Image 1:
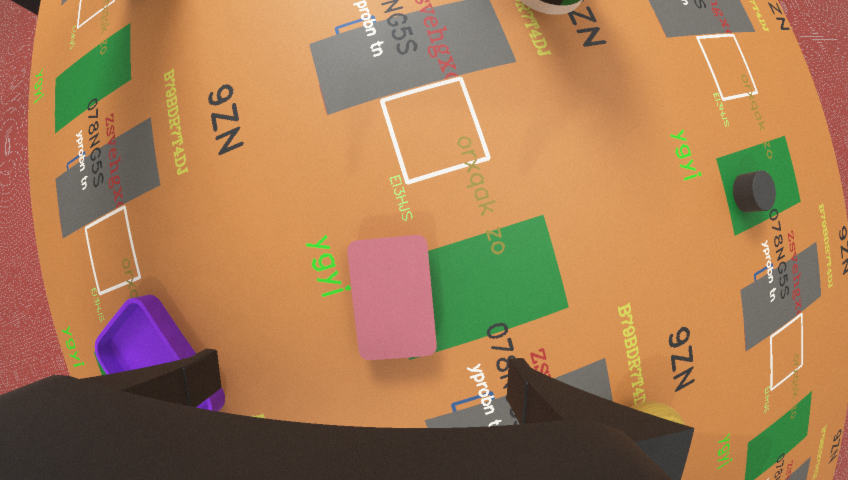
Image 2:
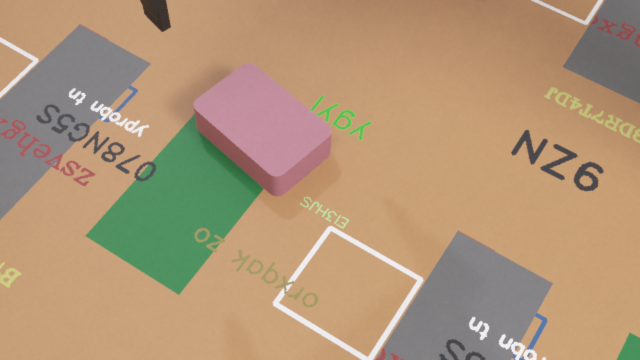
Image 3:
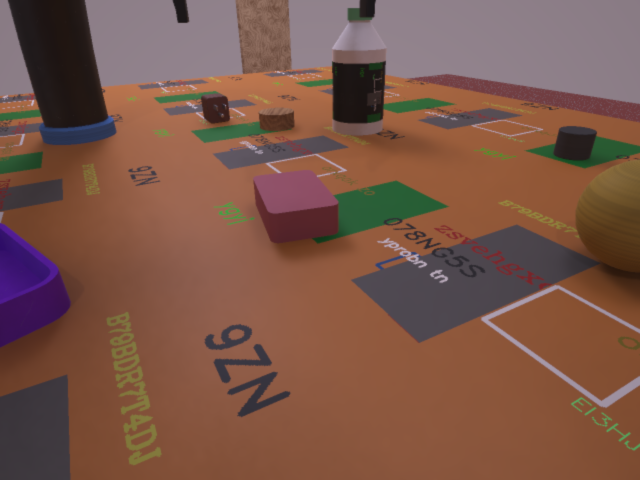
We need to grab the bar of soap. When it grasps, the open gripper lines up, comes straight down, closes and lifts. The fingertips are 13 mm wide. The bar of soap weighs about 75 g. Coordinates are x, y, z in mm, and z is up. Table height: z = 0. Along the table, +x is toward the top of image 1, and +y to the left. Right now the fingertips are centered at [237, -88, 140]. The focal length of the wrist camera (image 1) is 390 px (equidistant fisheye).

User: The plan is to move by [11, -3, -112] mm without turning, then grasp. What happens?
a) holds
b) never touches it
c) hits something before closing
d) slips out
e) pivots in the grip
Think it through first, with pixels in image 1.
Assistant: Open fingertips: [307, 297] and [475, 298]
Their height above the table: 28 mm
Way in: clear.
Between the pads: nothing. They close 4 mm short of it.
Answer: b

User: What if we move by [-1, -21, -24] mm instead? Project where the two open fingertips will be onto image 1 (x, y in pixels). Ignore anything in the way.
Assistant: [288, 357] and [543, 357]
